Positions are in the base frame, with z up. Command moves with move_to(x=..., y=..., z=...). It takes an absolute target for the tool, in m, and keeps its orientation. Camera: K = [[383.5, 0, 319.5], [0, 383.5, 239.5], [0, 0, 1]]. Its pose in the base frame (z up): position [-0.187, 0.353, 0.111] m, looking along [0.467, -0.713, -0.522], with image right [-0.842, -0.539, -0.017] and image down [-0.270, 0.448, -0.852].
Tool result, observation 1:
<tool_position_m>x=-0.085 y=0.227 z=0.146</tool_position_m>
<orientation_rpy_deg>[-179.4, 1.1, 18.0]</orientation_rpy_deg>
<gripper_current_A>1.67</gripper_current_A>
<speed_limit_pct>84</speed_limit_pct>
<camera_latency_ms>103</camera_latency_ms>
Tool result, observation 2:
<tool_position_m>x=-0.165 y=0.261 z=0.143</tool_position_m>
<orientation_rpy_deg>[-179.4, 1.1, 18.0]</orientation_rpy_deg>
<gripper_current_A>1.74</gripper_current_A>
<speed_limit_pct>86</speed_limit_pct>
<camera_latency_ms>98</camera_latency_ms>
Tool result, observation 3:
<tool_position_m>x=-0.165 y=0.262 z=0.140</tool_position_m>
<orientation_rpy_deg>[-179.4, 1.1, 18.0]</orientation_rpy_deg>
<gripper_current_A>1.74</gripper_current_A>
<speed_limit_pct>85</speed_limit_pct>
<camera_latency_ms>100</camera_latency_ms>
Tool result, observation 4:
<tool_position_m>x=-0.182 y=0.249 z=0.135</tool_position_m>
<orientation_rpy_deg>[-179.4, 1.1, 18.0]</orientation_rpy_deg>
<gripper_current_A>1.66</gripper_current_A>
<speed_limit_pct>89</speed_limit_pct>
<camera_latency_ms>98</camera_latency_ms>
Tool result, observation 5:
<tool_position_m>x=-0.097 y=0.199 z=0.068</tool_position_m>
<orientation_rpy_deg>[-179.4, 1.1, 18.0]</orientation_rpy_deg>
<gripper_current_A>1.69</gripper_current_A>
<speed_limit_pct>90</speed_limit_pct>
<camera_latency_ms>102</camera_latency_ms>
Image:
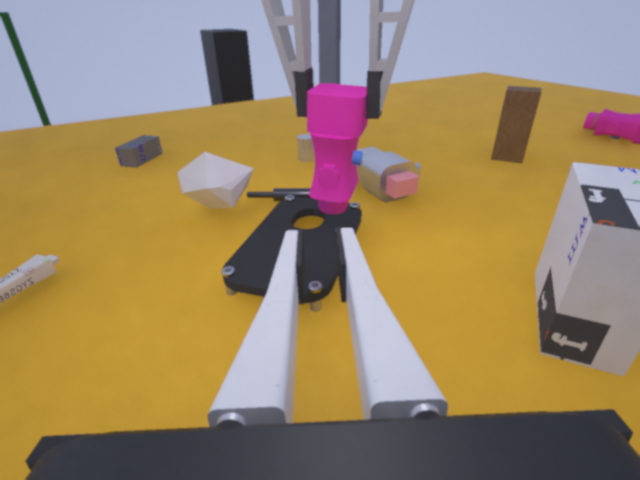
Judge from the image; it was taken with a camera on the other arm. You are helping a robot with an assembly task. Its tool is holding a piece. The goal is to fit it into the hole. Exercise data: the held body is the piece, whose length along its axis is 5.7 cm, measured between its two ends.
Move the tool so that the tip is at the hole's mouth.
move_to(x=-0.082, y=0.201, z=0.057)
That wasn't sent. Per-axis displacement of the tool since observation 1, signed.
x=-0.012 y=-0.028 z=-0.078
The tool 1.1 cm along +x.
move_to(x=-0.086, y=0.199, z=0.068)
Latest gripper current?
1.69 A
